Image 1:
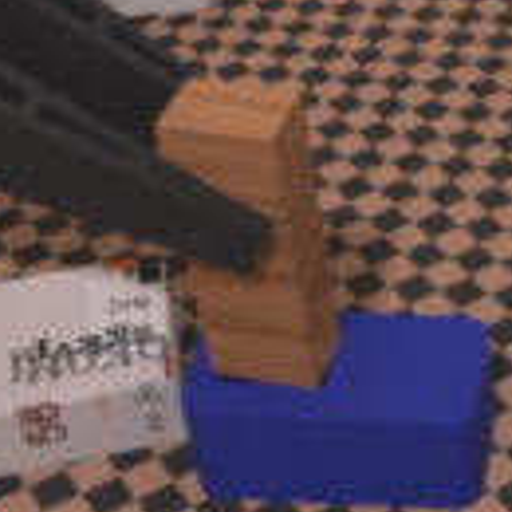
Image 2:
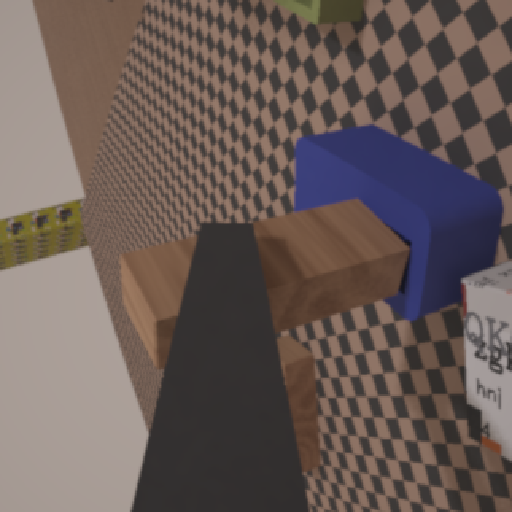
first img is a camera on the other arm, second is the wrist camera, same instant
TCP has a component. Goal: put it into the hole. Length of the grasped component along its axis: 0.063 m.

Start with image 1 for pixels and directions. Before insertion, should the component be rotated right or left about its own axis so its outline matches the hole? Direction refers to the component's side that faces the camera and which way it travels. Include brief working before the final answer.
Across its leading end, its midline runs from [229, 349] to [326, 365]
Matched to the hole, that would run from [226, 355] to [328, 359]
So it's rolled about 10° left
Final answer: right
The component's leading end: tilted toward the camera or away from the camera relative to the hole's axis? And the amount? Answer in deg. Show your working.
Leading end at [277, 357]
50 mm back along its center line: [239, 163]
If it were straight, that would be at [240, 158]
The difference has a component of 4.0 px toward the camera
At about 3.2 px/mm, that's 4.0 / 3.2 = 1.2 mm
Its tail end leans asin(1.2 / 50) = 1° that way, so its leading end points away from the camera
Final answer: 1° away
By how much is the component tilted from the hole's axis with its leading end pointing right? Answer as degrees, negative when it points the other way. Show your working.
Leading end at [277, 357]
50 mm back along its center line: [239, 163]
If it were straight, that would be at [240, 158]
The difference has a component of 1.6 px left
At about 5.58 px/mm, that's 1.6 / 5.58 = 0.3 mm
Its tail end leans asin(0.3 / 50) = 0° that way
Final answer: 0
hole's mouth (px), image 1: [277, 356]
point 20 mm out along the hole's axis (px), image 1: [263, 281]
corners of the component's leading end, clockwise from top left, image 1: [242, 327], [337, 342], [314, 389], [216, 372]
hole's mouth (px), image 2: [380, 248]
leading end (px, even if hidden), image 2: [378, 245]
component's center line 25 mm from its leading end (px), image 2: [292, 268]
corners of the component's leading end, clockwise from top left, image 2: [360, 200], [409, 248], [397, 291], [351, 242]
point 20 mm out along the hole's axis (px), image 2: [312, 268]
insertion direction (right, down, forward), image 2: [0.90, -0.27, 0.33]
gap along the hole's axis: 0.4 mm
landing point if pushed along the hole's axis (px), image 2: [379, 245]
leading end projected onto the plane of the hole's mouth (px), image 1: [277, 358]
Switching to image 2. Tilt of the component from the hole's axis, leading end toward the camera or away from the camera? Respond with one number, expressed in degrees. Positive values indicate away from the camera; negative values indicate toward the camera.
1
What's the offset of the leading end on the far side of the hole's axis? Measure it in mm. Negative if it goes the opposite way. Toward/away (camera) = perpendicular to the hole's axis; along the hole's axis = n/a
-0.3
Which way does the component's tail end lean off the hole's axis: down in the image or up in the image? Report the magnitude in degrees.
1° up
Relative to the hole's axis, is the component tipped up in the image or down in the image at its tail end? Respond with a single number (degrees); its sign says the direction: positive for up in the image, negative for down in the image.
1
